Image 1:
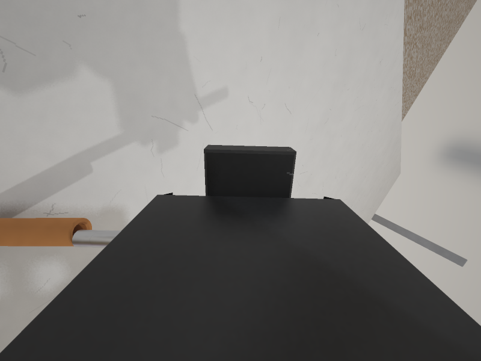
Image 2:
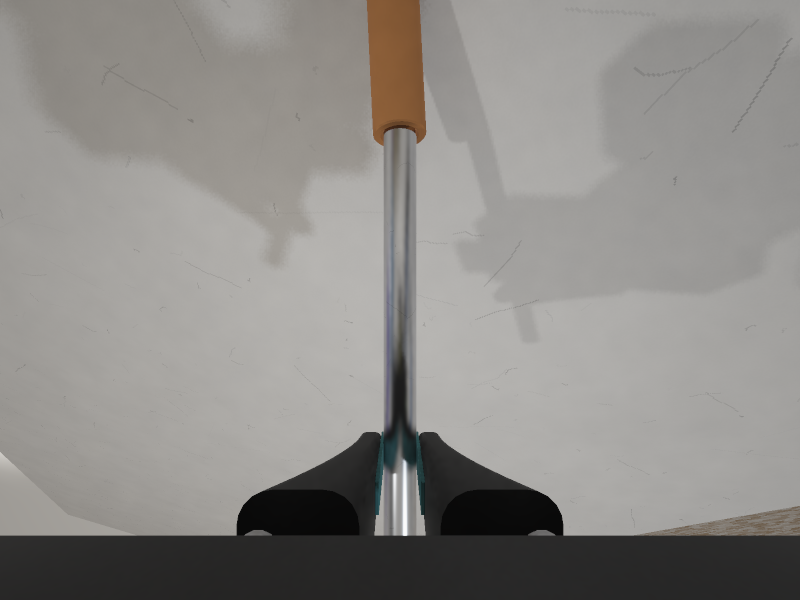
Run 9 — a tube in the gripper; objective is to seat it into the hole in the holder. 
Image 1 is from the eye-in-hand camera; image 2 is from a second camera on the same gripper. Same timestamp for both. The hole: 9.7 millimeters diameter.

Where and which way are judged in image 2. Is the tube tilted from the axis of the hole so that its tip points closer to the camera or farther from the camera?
Closer
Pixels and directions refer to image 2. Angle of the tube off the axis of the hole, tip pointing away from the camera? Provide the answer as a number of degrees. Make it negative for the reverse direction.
-2
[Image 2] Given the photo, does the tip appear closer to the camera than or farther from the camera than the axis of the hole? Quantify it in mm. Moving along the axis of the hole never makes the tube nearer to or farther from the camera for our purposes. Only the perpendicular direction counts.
Closer, 5.8 mm
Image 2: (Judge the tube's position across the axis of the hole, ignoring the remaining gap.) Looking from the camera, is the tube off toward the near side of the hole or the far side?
Near side
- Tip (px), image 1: (79, 238)
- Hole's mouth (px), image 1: (81, 231)
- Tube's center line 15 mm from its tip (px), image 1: (106, 238)
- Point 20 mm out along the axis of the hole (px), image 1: (115, 231)
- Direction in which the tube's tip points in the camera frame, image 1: [-1.00, -0.03, -0.01]
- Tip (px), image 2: (400, 136)
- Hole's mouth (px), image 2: (399, 135)
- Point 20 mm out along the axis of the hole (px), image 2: (402, 201)
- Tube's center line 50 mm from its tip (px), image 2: (400, 313)
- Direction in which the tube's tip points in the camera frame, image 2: [0.00, -1.00, 0.00]
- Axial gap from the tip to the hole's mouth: 3.4 mm
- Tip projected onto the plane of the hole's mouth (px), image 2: (399, 124)
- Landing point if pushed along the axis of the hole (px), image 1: (73, 238)
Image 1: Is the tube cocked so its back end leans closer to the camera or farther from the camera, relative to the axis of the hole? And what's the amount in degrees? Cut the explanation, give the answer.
Farther, 3°
